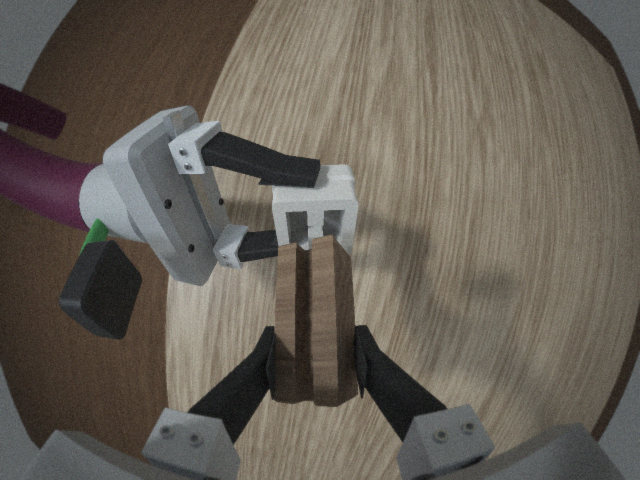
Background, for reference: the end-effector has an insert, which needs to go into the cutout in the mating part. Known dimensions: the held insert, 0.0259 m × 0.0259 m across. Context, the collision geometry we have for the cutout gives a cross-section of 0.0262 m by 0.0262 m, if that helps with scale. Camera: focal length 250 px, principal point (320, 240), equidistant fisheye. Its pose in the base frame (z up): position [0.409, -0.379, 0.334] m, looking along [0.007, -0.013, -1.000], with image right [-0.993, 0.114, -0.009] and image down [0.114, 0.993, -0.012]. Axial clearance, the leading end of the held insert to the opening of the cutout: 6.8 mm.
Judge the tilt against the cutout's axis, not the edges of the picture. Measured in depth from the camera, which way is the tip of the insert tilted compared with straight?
Toward the camera
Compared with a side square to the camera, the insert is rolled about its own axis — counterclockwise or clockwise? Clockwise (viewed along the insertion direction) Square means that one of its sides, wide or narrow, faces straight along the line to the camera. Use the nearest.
counterclockwise
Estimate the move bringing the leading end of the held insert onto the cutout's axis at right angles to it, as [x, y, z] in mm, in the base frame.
[-0.6, -3.9, 4.4]
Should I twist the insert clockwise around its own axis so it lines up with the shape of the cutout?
yes
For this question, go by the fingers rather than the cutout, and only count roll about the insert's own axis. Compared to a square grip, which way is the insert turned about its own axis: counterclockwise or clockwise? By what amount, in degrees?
24° counterclockwise
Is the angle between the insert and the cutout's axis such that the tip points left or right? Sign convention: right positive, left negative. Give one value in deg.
3
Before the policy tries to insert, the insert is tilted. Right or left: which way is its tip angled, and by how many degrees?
Right, 3 degrees
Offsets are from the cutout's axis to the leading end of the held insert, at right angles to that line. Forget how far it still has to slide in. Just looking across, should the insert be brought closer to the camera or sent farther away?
closer
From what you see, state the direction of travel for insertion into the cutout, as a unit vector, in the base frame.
[-0.02, -0.74, -0.67]
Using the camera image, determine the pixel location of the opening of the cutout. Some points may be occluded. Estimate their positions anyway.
(315, 231)
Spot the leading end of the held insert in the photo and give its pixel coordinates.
(316, 250)
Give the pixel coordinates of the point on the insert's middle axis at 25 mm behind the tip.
(317, 303)
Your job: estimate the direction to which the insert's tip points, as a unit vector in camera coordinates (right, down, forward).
[-0.02, -0.89, 0.46]
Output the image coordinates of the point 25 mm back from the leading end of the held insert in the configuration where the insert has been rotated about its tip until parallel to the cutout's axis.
(319, 297)
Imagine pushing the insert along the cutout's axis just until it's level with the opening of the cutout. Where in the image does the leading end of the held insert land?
(315, 240)
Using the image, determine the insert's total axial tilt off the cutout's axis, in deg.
16
